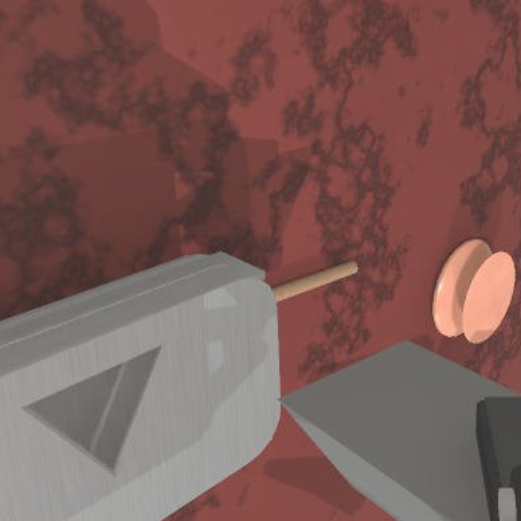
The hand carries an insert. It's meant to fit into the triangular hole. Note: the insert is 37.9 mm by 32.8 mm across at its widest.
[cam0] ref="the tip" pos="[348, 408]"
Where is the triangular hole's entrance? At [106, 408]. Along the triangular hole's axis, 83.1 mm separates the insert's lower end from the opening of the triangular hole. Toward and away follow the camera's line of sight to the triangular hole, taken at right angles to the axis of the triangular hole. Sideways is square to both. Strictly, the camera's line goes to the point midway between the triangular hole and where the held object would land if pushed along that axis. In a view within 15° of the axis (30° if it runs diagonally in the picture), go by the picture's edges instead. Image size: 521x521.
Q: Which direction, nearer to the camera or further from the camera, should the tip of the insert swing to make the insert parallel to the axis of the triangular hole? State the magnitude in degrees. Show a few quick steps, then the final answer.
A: Tip at [348, 408]
30 mm back along its center line: [441, 467]
If it were straight, that would be at [453, 468]
The difference has a component of 9.0 px nearer to the camera
At about 2.13 px/mm, that's 9.0 / 2.13 = 4.2 mm
Its rear end leans asin(4.2 / 30) = 8° that way, so its tip points further from the camera
=> Nearer, 8°

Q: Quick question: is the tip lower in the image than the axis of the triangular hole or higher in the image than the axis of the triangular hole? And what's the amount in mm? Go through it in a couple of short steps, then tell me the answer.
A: Tip at [348, 408], triangular hole at [106, 408]
Gap along the axis ≈ 83.1 mm
Pushed straight in, it lands at [149, 294]
Its miss has a component of 118.9 px toward the top of the picture
Scale that way ≈ 3.54 px/mm
Offset = 118.9 / 3.54 = 33.6 mm
=> Higher, 33.6 mm

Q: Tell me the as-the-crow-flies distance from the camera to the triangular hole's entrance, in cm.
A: 23.4 cm
